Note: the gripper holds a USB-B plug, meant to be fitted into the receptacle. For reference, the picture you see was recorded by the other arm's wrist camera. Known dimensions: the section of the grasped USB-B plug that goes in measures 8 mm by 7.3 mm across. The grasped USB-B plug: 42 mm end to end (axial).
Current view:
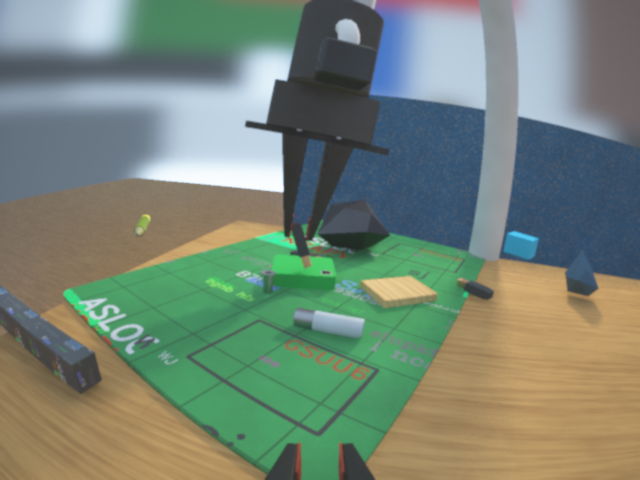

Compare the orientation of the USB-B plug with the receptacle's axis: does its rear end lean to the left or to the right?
Left

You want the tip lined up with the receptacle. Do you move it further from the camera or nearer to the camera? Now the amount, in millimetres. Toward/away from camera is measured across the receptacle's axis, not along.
Unclear from this view: somewhere between 1.0 mm nearer and 10.0 mm further. A closer look or another angle would help.

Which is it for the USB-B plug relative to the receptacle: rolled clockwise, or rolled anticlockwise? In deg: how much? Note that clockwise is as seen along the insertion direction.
Hard to tell from this view: probably between 17.0° clockwise and 38.0° anticlockwise. A closer look or another angle would help.

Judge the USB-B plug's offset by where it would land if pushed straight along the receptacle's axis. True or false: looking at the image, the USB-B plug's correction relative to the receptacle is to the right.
True

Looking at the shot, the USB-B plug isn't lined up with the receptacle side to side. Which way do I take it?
Right

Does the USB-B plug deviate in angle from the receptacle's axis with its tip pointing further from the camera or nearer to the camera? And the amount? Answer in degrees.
2.1° further

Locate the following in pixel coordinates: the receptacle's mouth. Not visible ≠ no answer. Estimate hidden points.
(326, 272)

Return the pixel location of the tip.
(307, 266)

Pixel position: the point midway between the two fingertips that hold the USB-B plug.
(297, 237)

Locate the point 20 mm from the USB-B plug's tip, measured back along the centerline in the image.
(302, 246)

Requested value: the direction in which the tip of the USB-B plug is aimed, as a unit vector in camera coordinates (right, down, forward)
[0.26, 0.92, 0.29]

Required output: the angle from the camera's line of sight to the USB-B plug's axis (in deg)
69.7

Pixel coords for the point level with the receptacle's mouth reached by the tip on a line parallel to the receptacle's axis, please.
(307, 271)
